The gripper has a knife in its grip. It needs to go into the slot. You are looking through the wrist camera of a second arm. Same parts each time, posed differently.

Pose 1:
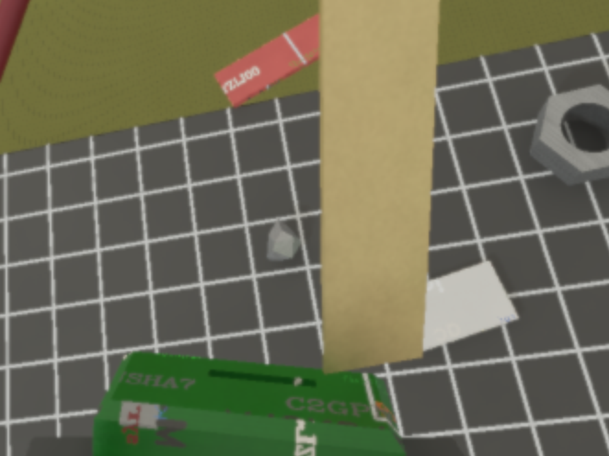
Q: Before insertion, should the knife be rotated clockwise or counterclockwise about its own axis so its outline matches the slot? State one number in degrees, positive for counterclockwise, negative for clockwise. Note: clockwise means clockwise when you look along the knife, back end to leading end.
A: -18

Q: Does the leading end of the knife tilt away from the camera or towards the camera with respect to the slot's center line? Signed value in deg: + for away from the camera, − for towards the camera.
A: 9

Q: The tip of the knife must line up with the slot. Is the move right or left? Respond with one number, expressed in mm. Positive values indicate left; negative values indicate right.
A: 14.5

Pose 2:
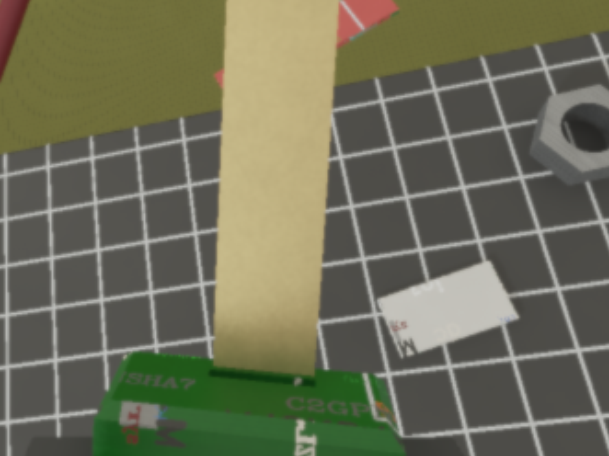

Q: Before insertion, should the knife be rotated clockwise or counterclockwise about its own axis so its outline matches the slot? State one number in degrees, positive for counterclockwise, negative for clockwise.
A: 0

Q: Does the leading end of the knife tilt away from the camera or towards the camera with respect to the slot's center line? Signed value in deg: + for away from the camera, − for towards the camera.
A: 0

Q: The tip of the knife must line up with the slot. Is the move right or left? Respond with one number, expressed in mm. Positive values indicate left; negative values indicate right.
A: 0.1
